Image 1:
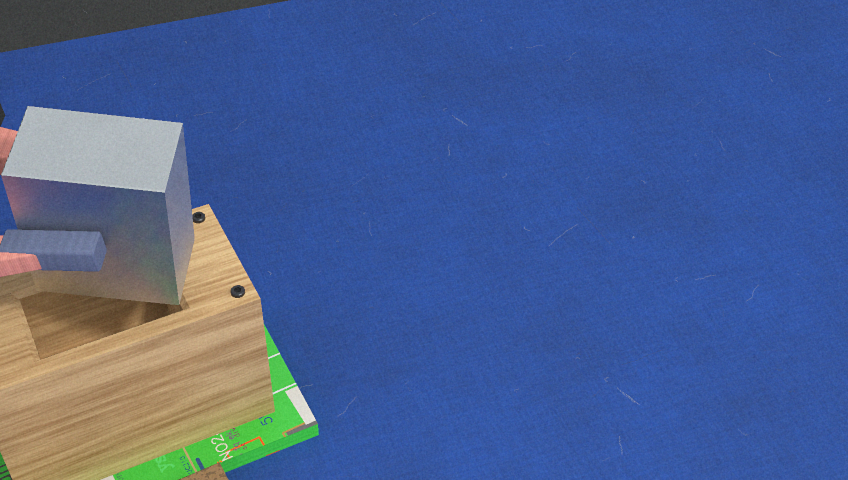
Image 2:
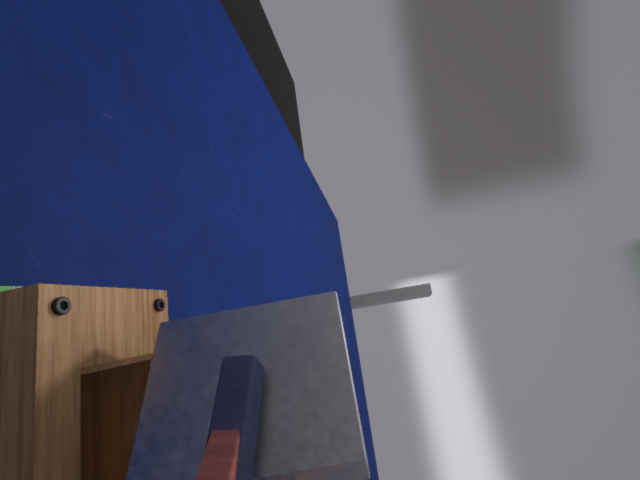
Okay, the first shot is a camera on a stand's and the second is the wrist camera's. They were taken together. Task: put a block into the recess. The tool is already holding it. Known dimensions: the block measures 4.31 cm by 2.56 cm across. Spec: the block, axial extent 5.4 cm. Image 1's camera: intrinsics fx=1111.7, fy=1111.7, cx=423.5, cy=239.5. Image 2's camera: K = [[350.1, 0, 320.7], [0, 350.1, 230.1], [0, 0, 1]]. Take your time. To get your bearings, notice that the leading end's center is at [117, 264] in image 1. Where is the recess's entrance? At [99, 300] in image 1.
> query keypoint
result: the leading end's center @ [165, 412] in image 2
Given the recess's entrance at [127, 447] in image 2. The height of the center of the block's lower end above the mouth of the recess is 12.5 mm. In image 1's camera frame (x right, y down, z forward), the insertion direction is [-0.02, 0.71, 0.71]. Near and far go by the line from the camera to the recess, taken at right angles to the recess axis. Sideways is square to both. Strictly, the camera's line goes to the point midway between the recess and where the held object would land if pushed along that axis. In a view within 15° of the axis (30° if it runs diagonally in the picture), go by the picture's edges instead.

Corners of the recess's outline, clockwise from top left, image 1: [17, 294], [155, 250], [182, 306], [38, 355]
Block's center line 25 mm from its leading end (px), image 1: [107, 214]
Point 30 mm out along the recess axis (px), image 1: [80, 232]
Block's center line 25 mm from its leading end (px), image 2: [251, 397]
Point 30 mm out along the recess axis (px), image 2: [224, 437]
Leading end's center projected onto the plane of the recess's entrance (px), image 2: [126, 417]
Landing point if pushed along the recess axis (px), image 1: [124, 292]
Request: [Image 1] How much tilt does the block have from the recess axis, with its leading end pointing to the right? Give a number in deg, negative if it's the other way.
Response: -1.7
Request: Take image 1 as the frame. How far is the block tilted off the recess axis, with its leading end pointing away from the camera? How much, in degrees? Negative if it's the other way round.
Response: 8.7
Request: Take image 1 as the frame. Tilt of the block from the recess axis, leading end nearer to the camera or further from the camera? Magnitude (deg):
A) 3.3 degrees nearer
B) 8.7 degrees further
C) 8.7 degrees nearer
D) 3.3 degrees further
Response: B
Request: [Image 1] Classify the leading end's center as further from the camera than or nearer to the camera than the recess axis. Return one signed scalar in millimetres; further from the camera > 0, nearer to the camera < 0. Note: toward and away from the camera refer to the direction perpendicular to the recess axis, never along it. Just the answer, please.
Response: 0.8
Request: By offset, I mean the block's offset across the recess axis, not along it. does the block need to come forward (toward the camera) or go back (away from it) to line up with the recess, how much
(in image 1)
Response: forward, 0.8 mm
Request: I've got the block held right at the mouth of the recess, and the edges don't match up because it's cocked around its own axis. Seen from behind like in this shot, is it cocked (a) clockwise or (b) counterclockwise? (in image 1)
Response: a
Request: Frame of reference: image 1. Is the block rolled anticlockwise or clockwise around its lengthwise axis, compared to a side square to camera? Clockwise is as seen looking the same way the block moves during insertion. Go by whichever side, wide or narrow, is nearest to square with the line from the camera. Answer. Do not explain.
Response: Clockwise
